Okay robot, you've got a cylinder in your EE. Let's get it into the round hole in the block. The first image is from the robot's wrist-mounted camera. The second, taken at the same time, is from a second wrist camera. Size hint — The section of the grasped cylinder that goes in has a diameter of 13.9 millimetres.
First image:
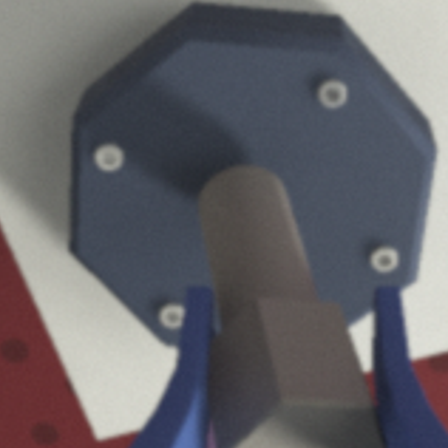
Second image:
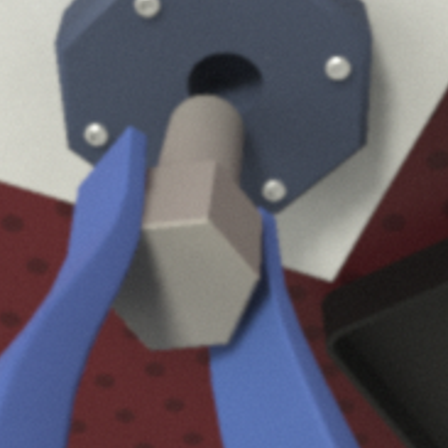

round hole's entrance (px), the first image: (252, 228)
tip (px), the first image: (242, 202)
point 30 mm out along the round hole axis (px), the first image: (245, 329)
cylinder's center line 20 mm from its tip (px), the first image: (262, 283)
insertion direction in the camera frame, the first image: [0.00, -0.39, 0.92]
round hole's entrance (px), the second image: (225, 84)
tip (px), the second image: (206, 130)
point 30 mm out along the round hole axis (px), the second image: (224, 189)
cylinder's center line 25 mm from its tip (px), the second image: (195, 191)
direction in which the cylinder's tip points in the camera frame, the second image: [0.10, -0.29, 0.95]
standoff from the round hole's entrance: 5.2 mm
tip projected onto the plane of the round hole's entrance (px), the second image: (206, 114)
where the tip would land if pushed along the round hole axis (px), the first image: (243, 188)
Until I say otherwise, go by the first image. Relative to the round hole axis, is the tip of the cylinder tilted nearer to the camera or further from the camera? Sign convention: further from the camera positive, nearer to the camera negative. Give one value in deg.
-8
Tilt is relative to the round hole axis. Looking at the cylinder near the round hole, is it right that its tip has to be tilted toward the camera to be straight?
No
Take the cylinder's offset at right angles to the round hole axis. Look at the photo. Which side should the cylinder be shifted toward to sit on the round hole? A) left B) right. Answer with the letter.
B
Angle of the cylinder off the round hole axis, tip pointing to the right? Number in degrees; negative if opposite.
-11
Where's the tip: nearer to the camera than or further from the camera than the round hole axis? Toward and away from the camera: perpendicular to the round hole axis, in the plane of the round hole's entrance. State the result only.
nearer
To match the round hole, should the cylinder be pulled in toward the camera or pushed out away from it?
Pushed out
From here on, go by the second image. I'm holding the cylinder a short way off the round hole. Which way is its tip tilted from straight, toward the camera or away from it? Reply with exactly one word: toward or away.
away
